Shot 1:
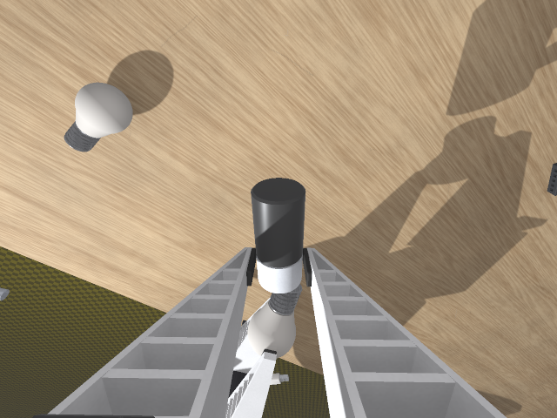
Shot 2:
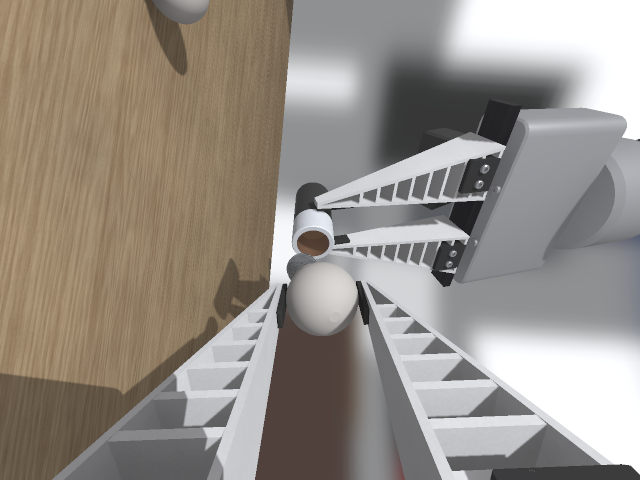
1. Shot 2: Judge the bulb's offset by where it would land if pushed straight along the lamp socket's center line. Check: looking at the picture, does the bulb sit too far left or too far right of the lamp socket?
Too far left
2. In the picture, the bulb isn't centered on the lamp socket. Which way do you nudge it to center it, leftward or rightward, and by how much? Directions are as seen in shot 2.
Rightward, 5.3 mm
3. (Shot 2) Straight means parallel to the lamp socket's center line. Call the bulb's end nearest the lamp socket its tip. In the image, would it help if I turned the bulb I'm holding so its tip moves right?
Yes
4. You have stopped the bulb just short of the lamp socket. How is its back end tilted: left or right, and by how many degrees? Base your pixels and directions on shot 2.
Right, 16°
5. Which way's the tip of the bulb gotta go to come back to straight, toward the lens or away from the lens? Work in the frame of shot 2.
Toward
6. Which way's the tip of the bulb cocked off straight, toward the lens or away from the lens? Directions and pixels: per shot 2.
Away
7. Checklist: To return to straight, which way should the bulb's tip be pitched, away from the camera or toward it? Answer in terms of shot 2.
The tip should be pitched 20° toward the camera.
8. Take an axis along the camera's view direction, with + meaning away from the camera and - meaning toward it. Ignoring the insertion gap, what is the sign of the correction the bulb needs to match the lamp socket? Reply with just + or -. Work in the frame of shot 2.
-
